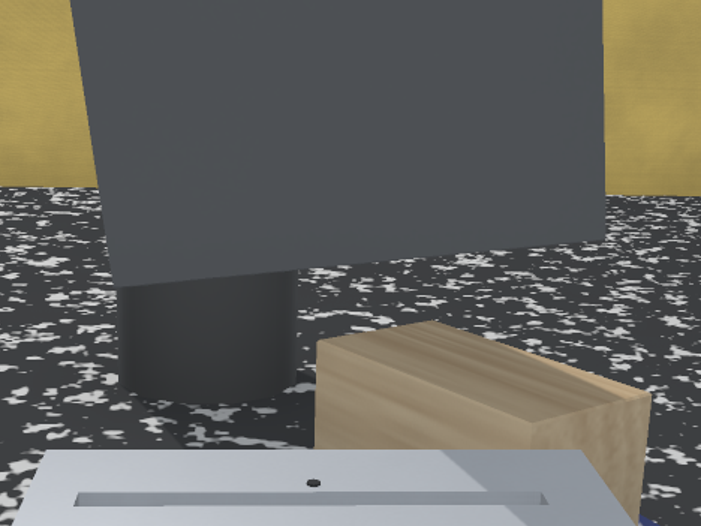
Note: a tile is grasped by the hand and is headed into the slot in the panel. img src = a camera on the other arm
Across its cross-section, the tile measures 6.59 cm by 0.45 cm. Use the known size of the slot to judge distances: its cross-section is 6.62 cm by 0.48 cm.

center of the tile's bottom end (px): (361, 260)
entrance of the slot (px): (315, 498)
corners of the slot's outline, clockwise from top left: (78, 492), (541, 491), (549, 504), (73, 506)
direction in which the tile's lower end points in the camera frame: [0.08, 0.94, 0.32]
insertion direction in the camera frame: [-0.04, 0.96, 0.28]
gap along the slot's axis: 0.0341 m
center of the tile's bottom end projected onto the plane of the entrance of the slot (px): (353, 495)
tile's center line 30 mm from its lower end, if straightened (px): (370, 29)
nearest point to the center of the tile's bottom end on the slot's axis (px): (321, 261)

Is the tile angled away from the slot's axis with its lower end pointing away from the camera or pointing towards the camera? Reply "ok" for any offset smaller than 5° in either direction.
ok

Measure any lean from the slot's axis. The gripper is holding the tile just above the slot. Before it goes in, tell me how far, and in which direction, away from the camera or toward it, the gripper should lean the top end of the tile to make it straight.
2 degrees, away from the camera

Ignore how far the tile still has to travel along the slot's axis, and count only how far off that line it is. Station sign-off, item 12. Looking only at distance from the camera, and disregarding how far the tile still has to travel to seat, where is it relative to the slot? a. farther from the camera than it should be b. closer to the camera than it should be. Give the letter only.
a

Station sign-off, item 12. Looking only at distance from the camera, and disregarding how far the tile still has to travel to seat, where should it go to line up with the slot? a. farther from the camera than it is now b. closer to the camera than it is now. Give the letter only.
b
